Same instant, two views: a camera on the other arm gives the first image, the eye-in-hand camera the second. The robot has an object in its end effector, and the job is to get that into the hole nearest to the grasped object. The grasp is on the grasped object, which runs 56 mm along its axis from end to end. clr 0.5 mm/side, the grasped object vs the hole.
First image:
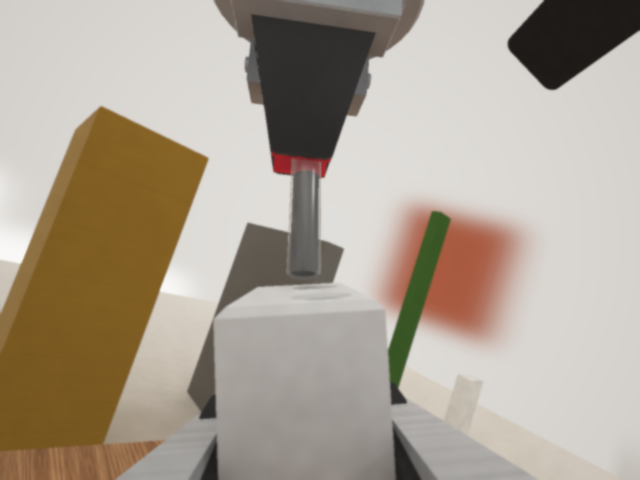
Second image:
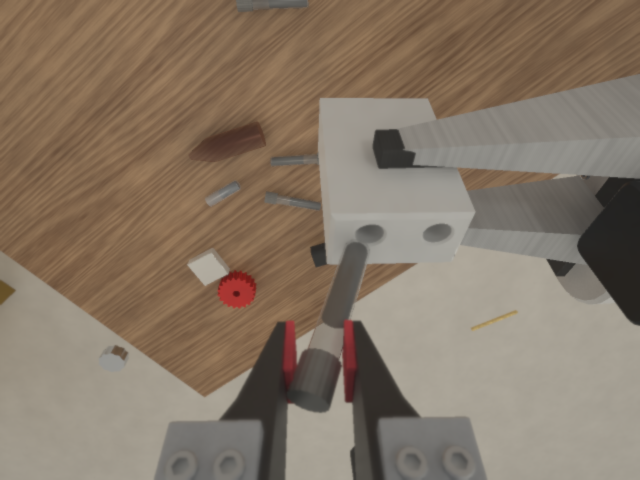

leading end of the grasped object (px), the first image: [303, 275]
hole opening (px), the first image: [315, 287]
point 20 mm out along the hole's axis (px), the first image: [311, 209]
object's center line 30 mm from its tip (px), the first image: [305, 179]
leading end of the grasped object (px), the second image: [357, 247]
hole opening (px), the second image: [369, 236]
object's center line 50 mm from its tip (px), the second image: [314, 381]
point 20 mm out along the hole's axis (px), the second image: [378, 284]
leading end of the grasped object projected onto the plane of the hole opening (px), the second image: [356, 241]
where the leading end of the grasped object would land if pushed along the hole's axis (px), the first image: [304, 286]
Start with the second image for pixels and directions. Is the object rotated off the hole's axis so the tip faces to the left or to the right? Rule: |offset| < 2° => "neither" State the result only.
right
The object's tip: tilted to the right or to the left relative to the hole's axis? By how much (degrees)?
right, 18°
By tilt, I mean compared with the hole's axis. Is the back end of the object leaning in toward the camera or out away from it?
toward
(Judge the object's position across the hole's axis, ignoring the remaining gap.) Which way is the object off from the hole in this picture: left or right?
left
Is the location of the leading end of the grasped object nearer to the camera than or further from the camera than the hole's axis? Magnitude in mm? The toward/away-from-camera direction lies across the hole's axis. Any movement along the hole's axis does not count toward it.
further, 2 mm
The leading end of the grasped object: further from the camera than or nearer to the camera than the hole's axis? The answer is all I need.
further
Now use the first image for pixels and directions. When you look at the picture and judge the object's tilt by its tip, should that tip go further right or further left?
The tip should go further right.
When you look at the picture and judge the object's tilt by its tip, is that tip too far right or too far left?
The tip is too far left.
